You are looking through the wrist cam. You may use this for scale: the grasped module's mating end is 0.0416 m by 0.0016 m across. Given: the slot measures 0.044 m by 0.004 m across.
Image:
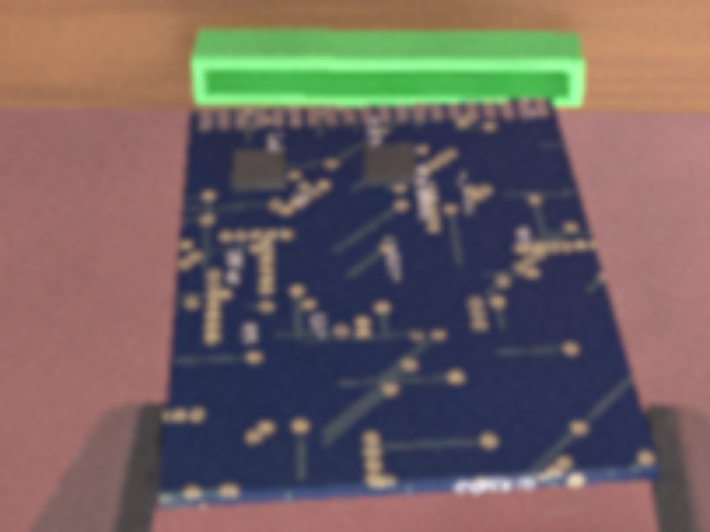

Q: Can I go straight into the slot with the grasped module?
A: No. Tilt the grasped module's back end 5 degrees left, pivoting on its leading end. Shift the grasped module 2 mm right and 1 mm away from the camera. Then push it straight in.
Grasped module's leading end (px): (372, 108)
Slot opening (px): (388, 83)
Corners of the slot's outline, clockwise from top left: (202, 68), (573, 70), (571, 99), (204, 96)
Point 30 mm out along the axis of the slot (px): (383, 238)
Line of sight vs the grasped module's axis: 33 degrees
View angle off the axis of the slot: 32 degrees
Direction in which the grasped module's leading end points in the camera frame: [-0.09, -0.48, 0.87]
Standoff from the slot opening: 8 mm
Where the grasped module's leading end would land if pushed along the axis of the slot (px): (374, 73)
